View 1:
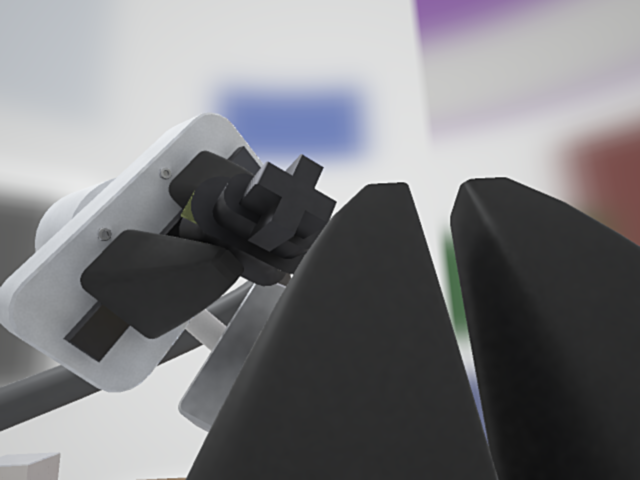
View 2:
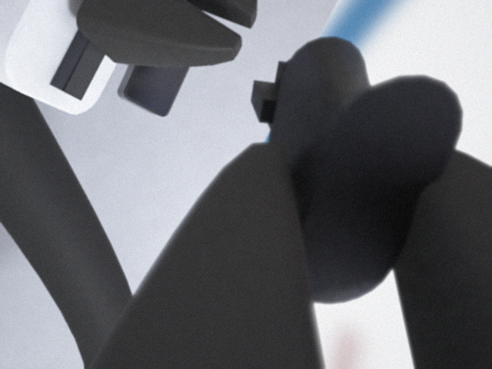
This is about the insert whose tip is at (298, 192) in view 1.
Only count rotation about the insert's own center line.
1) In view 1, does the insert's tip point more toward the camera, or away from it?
Toward
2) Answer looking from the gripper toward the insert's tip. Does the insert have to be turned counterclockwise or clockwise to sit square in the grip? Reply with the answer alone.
Counterclockwise
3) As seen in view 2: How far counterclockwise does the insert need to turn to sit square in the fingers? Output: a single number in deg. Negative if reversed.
11
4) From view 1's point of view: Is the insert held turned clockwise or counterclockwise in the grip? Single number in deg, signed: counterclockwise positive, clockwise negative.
11
